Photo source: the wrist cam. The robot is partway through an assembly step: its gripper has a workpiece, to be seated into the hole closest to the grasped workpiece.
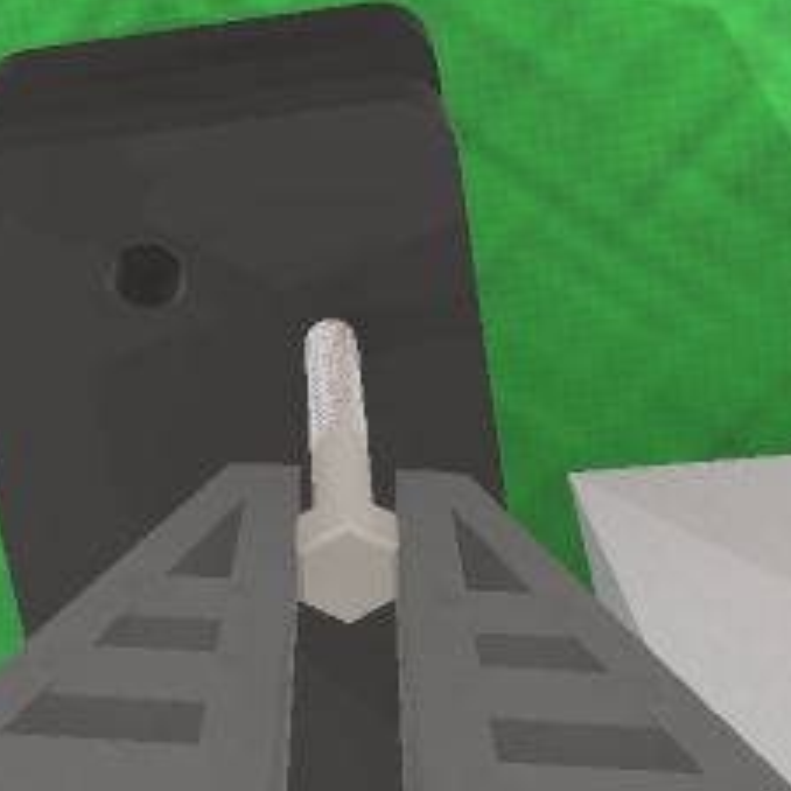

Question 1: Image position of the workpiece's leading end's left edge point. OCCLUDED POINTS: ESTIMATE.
(305, 339)
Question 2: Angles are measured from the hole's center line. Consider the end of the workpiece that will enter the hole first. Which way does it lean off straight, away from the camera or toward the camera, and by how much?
Away from the camera, 2°
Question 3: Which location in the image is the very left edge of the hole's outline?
(110, 275)
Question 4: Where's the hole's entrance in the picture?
(146, 278)
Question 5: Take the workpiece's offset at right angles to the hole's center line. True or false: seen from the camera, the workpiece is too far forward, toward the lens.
False
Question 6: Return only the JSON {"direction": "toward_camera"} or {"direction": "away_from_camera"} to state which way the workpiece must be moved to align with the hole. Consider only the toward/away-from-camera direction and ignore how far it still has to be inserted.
{"direction": "toward_camera"}
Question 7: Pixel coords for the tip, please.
(331, 340)
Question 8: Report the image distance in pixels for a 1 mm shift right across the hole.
13.0
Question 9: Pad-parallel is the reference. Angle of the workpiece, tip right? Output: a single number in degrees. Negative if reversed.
-4
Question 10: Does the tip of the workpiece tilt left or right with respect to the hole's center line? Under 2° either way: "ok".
ok
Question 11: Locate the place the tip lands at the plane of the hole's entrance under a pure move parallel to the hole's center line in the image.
(331, 338)
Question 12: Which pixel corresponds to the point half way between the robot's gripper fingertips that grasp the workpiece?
(347, 520)
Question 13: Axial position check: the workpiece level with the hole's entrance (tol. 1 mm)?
yes
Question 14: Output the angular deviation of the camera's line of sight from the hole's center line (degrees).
37
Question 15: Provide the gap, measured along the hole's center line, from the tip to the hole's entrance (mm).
0.2
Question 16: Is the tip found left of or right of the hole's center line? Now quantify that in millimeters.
14.5 mm right
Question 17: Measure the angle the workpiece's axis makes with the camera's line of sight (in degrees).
36
